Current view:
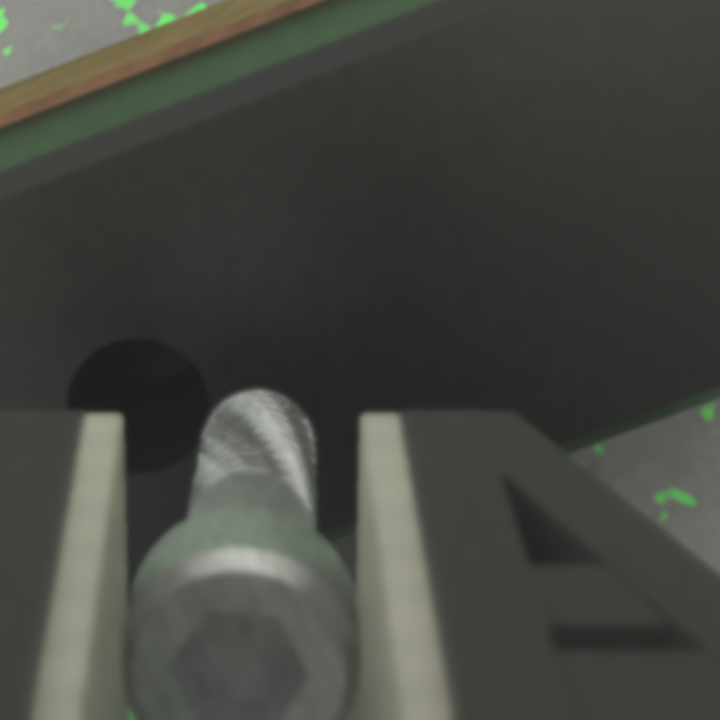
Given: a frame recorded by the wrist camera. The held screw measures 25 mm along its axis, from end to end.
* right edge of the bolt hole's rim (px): (209, 411)
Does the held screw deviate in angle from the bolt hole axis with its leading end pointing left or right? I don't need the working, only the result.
right
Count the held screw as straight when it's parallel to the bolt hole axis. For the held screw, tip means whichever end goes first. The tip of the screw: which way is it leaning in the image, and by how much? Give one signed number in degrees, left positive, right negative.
-2°
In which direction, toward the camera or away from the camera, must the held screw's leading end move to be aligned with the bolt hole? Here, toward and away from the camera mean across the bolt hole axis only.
toward
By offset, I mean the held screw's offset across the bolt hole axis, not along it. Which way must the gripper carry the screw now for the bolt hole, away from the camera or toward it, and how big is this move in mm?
Toward the camera, 1 mm.
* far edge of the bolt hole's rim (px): (133, 473)
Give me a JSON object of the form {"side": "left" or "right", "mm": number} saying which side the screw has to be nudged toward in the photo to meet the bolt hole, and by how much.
{"side": "left", "mm": 6}
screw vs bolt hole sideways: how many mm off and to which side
6 mm, right
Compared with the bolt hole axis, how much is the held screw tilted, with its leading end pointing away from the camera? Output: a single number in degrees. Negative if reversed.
3
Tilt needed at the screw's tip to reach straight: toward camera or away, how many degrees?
Toward, 3°
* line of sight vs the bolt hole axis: 22°
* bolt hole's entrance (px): (137, 406)
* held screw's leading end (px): (258, 442)
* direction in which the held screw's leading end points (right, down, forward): [0.04, -0.13, 0.99]
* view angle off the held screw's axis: 20°
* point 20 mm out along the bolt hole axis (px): (107, 592)
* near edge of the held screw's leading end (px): (262, 388)
